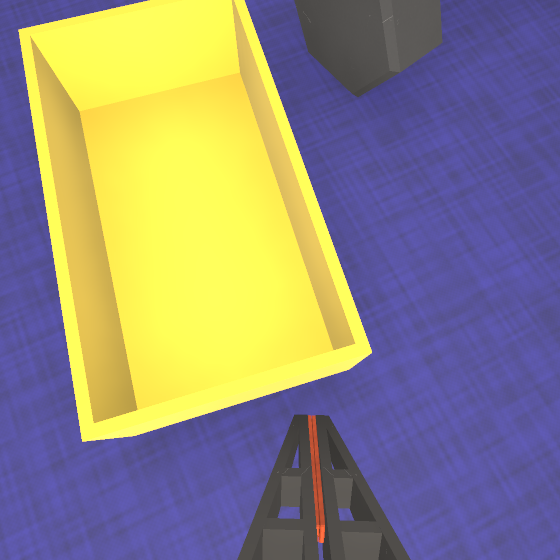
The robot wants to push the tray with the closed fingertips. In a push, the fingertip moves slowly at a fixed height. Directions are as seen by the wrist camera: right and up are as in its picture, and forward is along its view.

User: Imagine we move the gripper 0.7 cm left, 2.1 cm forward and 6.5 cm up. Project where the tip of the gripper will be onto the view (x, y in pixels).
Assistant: (289, 236)

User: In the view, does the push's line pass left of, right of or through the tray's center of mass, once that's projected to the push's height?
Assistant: Right of it

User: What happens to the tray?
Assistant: It slides, and turns counterclockwise by about 15° (seen from above).
